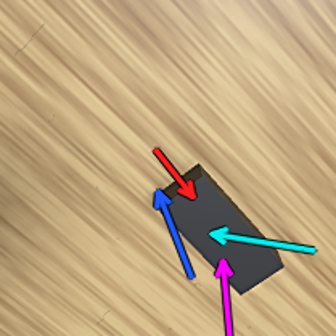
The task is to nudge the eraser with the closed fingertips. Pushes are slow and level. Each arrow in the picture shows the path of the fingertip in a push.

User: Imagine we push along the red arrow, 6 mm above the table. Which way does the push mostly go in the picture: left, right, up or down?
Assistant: down

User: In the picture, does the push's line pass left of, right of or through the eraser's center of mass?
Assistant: Through it

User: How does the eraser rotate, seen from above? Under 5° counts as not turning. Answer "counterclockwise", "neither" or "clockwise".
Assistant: neither
